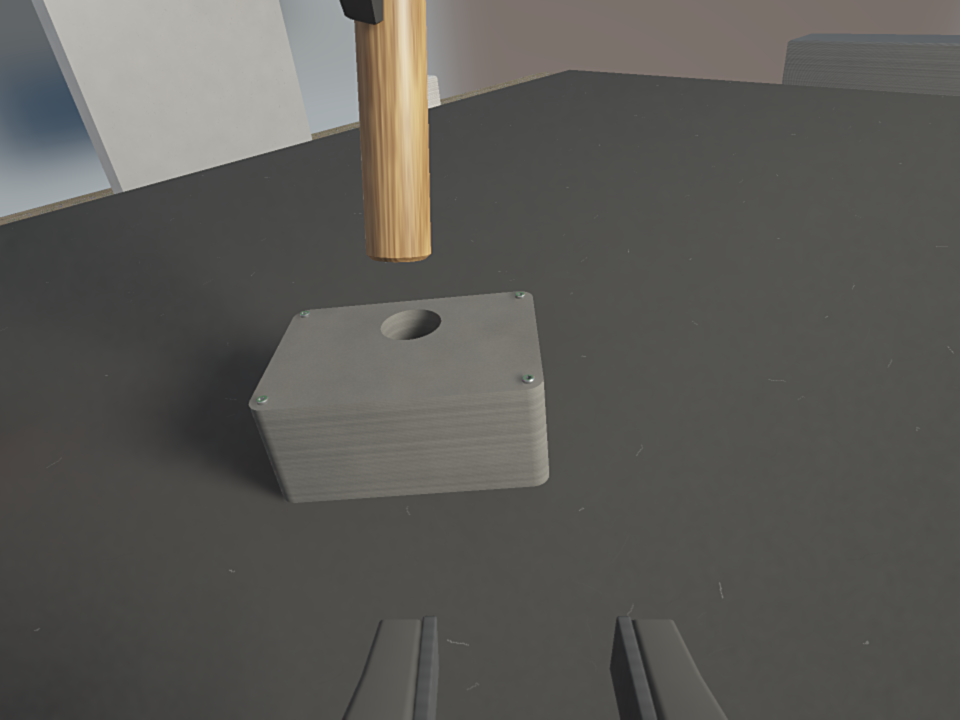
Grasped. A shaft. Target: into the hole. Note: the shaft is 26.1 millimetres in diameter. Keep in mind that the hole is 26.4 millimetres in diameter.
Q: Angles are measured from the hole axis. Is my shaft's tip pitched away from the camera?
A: No.
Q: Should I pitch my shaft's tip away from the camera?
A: Yes.
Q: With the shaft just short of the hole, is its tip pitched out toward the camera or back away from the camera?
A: Out toward the camera
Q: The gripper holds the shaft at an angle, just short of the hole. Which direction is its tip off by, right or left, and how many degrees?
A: Left, 9 degrees
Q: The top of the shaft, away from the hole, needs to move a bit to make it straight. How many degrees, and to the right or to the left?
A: 9° to the left
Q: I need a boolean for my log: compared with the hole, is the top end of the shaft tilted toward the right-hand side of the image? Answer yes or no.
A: yes
